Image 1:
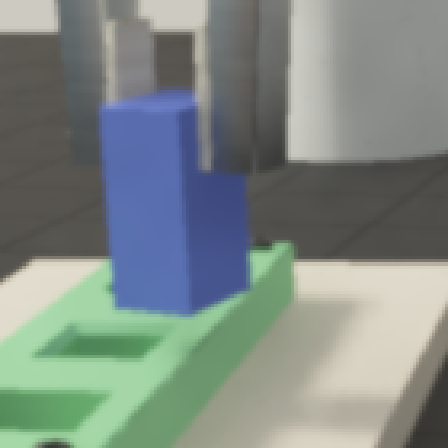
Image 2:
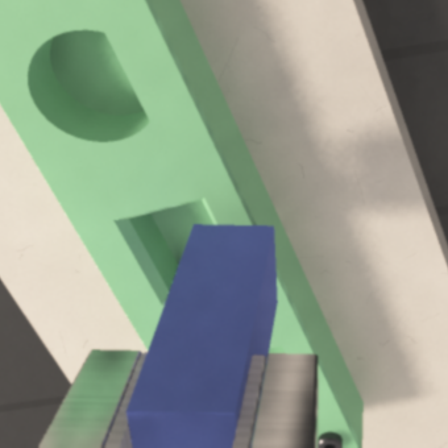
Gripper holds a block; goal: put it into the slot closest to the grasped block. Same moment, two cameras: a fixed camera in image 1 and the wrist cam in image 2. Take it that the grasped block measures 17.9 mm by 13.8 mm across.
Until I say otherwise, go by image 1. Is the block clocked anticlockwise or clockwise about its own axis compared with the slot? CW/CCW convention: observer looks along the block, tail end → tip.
clockwise
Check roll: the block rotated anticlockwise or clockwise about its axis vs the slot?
clockwise
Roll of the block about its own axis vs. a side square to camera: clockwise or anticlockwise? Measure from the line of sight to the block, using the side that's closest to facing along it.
clockwise
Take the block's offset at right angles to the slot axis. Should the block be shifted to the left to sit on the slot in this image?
Yes
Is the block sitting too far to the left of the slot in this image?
No
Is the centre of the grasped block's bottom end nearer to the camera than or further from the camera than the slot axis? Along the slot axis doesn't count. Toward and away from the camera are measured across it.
nearer
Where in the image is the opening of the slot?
(106, 340)
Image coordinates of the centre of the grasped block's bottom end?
(183, 299)
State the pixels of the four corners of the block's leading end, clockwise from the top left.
(114, 309), (177, 282), (251, 289), (190, 317)
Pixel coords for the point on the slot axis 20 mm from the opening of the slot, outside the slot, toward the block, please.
(98, 214)
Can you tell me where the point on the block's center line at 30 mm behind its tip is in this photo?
(171, 106)
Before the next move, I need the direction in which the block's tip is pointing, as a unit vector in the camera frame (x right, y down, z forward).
[0.05, 0.97, 0.25]
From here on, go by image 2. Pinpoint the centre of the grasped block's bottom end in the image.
(236, 263)
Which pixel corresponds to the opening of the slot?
(182, 253)
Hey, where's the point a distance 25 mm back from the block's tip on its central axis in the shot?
(198, 410)
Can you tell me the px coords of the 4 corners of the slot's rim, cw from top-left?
(125, 224), (199, 206), (237, 280), (166, 297)
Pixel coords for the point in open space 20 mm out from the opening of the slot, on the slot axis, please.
(145, 353)
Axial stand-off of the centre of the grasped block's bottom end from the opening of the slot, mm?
6.5 mm
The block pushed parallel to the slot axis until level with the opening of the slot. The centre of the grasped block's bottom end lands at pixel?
(244, 235)
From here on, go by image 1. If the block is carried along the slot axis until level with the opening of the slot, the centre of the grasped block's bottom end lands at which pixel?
(185, 340)
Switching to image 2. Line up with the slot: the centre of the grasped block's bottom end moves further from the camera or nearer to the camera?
further
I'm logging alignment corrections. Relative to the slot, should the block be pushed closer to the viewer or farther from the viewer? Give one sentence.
It should be pushed farther from the viewer.
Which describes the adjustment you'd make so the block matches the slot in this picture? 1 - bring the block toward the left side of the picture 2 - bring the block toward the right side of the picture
1
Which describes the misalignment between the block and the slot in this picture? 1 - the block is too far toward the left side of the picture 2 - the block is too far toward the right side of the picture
2
